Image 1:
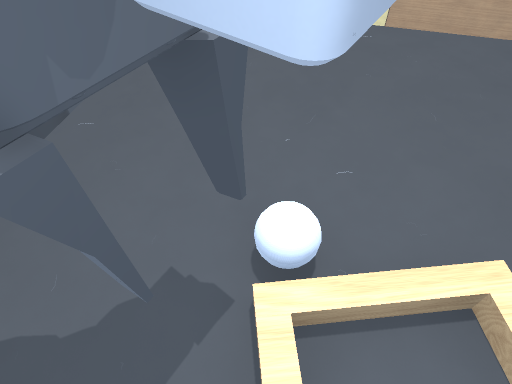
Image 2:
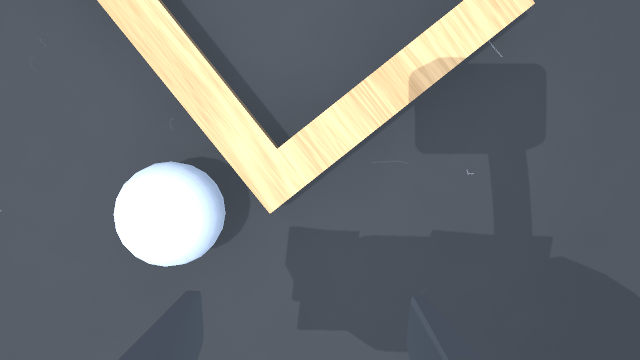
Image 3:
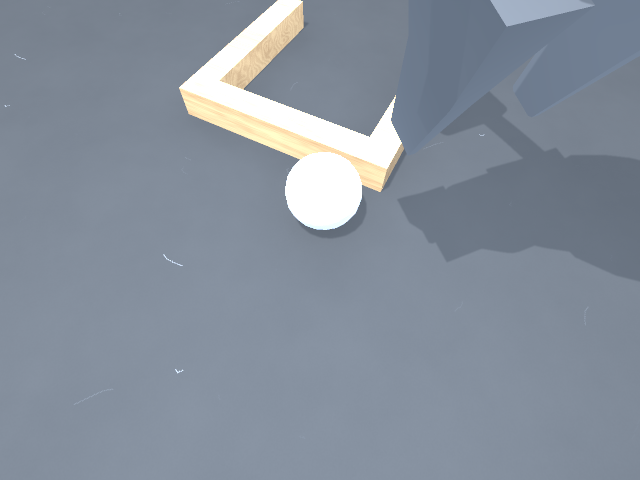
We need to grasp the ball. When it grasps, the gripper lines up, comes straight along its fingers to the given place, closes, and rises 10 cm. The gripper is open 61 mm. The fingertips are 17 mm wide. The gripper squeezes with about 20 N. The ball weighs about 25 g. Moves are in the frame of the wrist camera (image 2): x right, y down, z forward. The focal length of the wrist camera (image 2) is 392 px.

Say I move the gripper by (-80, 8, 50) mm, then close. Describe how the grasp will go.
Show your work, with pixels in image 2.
Open fingertips: (48, 292) and (194, 296)
Their height above the table: 21 mm
Way in: clear.
Between the pads: nothing. They close 6 mm to the side of it.
Answer: The fingers miss it, and close on air.

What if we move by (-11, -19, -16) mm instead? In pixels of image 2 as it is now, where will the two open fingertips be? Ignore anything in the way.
(141, 260) and (381, 266)

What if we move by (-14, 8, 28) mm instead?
(188, 310) and (354, 313)

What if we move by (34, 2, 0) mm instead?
(319, 320) and (523, 324)

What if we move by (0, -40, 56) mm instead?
(240, 178) and (380, 182)

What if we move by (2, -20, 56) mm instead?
(244, 225) and (383, 228)
